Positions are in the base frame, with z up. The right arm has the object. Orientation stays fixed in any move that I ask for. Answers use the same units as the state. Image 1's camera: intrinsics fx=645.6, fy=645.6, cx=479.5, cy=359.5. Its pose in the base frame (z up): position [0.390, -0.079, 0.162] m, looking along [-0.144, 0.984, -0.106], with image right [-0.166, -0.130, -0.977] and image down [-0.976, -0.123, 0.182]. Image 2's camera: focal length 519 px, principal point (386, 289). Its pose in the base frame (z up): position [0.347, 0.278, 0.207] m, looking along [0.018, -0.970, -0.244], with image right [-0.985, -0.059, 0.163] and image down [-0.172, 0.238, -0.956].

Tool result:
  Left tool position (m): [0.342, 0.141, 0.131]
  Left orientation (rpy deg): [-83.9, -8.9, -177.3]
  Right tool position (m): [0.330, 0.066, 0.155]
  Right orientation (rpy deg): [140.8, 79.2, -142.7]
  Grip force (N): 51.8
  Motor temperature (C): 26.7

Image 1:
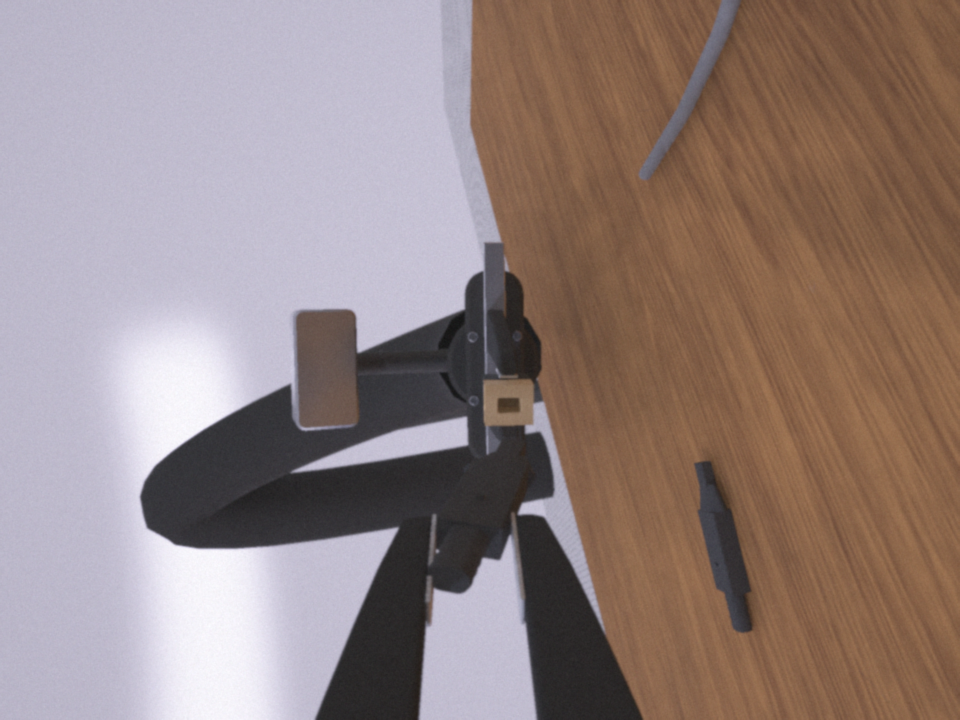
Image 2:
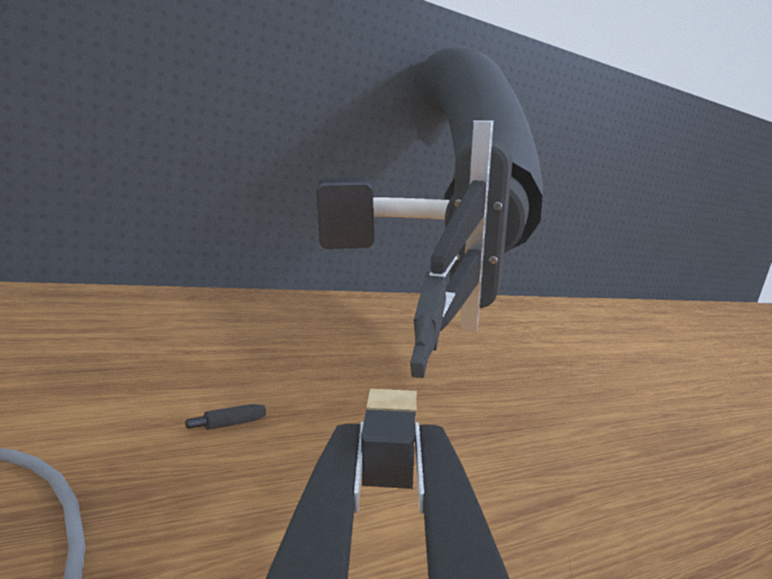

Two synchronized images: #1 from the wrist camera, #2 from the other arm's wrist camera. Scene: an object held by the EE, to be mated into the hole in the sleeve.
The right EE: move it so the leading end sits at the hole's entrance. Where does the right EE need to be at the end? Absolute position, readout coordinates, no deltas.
[0.337, 0.092, 0.151]
